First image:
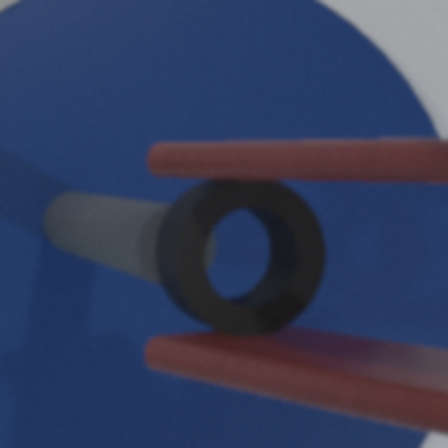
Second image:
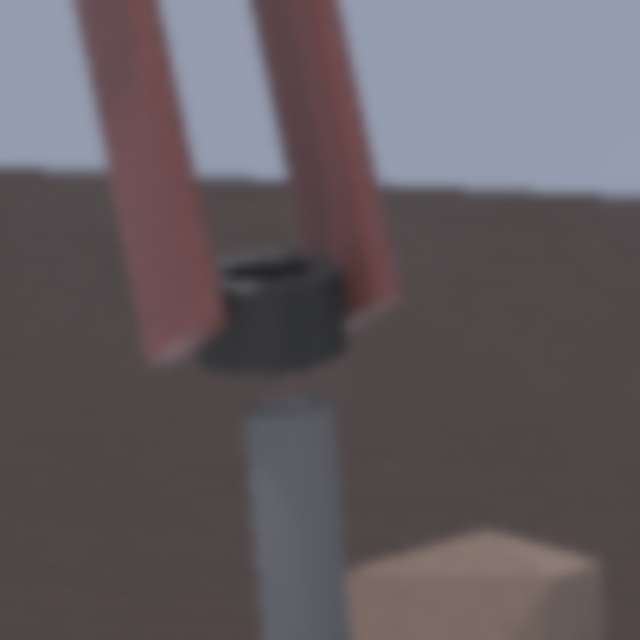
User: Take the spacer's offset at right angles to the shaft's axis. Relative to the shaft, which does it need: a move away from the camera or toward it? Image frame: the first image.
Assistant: toward

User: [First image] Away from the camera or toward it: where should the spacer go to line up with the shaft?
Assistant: Toward it
